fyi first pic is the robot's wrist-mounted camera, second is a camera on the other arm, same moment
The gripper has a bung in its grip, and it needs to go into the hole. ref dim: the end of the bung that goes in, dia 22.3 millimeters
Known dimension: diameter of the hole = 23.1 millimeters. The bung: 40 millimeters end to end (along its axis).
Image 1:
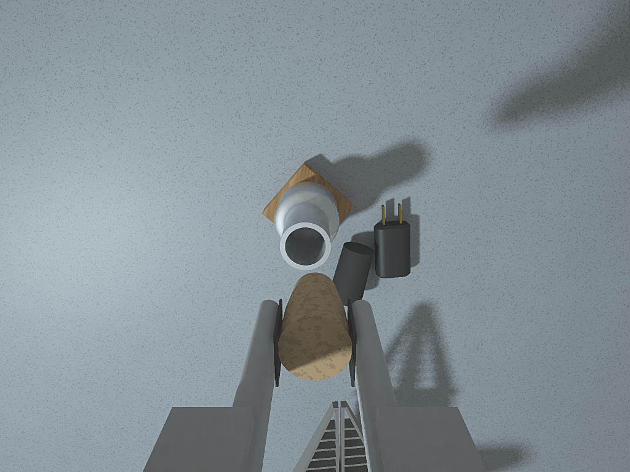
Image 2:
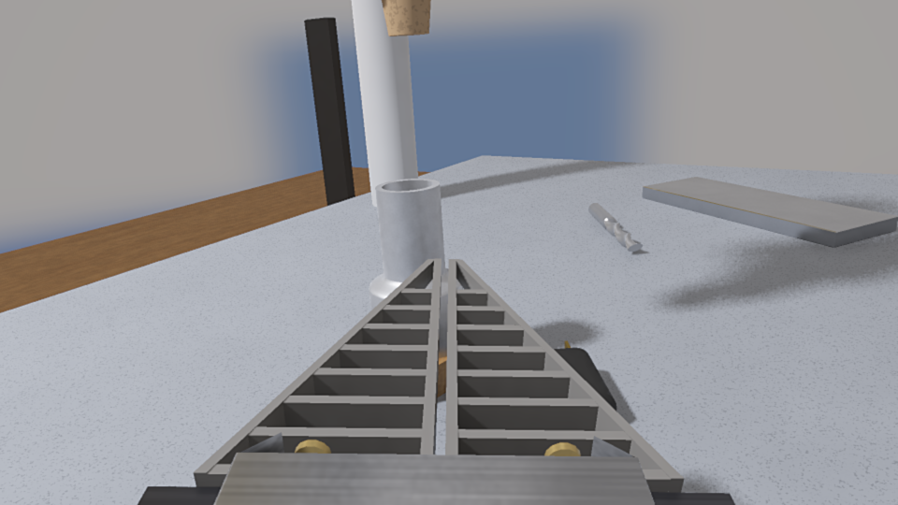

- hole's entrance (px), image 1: x=305, y=246
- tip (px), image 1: x=315, y=291
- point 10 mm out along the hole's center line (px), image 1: x=304, y=253
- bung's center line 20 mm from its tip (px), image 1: x=315, y=316
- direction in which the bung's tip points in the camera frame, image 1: [0.00, -0.32, 0.95]
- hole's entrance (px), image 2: x=407, y=185
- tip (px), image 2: x=409, y=34
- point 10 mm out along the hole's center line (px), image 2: x=405, y=163
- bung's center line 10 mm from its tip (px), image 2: x=407, y=9
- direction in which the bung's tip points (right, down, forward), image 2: [0.06, 0.95, 0.30]
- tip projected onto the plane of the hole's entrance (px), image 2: x=420, y=182
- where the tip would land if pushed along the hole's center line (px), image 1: x=315, y=239

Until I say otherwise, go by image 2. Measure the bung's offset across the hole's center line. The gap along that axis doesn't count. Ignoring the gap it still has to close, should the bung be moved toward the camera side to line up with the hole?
Yes

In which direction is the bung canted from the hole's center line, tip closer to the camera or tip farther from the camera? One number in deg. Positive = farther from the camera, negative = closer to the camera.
-1

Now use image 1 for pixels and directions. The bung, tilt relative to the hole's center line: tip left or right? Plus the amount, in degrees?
0°
